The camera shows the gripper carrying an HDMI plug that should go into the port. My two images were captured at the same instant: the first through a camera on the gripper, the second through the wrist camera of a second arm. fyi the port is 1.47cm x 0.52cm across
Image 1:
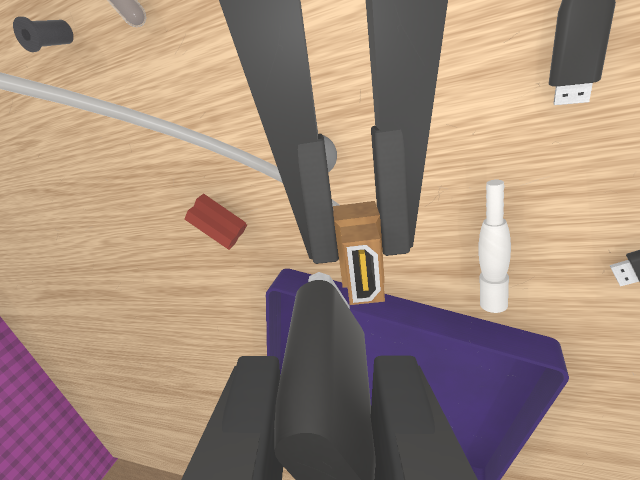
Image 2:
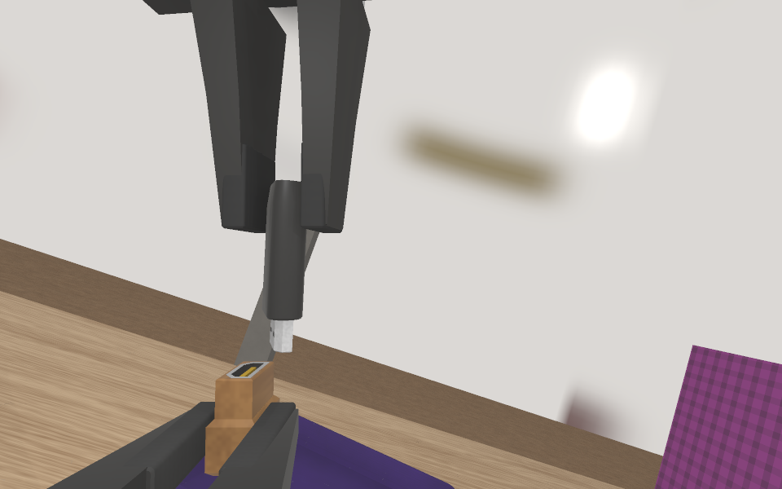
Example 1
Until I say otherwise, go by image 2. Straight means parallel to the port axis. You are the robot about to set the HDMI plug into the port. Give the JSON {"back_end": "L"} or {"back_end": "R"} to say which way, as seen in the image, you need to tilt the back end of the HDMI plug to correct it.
{"back_end": "L"}
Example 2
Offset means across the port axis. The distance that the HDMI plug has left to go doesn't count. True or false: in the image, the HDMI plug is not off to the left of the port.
True
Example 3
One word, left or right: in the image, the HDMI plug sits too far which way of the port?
right
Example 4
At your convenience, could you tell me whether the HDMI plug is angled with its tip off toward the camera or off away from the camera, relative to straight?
Away
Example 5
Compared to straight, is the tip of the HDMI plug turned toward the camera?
No
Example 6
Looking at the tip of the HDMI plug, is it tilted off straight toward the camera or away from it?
Away
